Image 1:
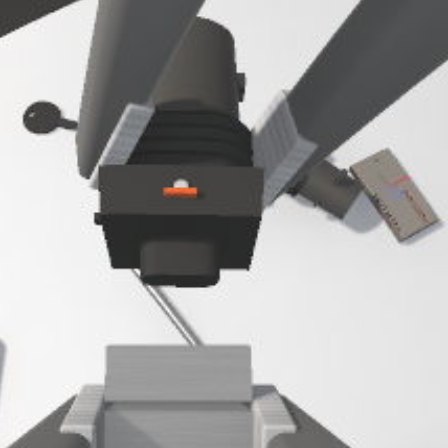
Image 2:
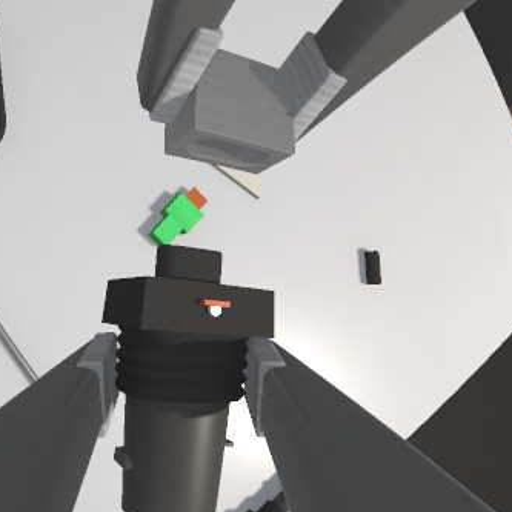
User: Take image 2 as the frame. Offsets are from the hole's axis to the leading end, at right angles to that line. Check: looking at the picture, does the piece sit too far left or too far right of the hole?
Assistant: Too far left
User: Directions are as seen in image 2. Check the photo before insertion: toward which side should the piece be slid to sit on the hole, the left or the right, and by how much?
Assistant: The right, 9.2 mm
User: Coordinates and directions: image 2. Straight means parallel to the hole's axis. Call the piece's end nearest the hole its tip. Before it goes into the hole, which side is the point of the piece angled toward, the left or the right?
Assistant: It's angled toward the right.
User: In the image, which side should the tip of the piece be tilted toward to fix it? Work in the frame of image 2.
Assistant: Left
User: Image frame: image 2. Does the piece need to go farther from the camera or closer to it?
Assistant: Closer to the camera, by 17.4 mm.
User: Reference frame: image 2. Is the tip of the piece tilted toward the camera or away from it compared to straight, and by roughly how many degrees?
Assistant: Toward the camera, 6°
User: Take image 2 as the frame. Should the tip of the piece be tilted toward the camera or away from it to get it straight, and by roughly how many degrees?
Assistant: Away from the camera, 6°
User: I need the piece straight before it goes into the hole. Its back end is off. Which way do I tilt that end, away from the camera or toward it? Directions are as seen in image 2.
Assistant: Toward the camera.
